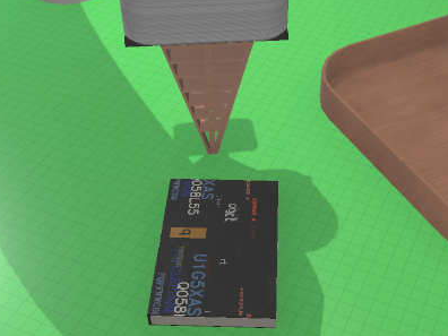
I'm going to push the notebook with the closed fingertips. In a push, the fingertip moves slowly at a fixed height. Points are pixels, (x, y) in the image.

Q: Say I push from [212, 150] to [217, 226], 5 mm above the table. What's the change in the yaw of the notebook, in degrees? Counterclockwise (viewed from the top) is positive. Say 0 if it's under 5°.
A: 0
